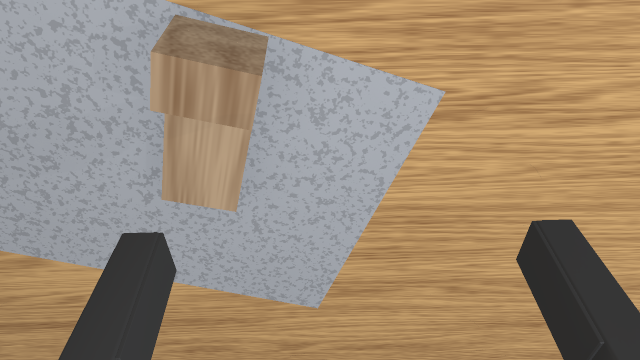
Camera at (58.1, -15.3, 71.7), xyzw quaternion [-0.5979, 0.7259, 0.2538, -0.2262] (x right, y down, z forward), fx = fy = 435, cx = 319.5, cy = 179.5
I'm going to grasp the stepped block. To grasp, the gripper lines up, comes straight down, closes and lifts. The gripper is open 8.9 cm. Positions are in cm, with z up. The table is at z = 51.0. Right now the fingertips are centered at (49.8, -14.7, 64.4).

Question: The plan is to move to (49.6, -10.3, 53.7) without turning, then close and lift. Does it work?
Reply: Yes.

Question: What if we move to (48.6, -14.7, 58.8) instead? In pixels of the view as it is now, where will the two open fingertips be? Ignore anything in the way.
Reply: (220, 157) and (461, 150)

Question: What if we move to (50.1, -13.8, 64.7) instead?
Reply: (129, 259) and (491, 248)
